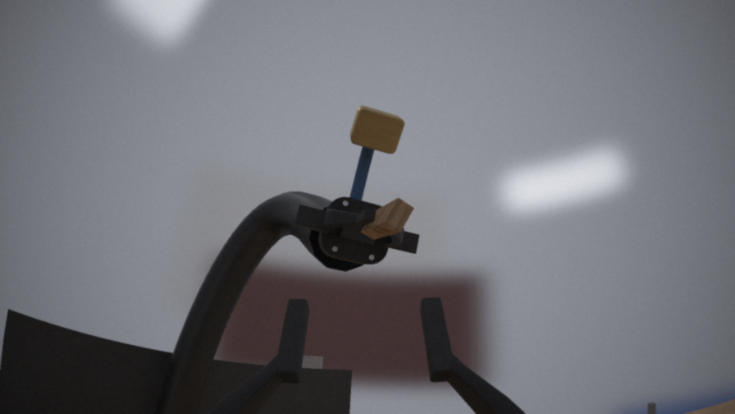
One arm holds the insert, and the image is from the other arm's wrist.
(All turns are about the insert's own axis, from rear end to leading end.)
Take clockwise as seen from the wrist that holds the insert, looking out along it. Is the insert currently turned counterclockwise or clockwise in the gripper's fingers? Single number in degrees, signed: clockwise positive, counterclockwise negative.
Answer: -19
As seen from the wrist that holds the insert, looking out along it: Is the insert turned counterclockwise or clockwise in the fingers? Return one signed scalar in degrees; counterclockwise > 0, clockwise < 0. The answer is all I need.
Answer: 19
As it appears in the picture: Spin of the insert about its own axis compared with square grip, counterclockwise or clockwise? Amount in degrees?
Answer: Clockwise, 19°
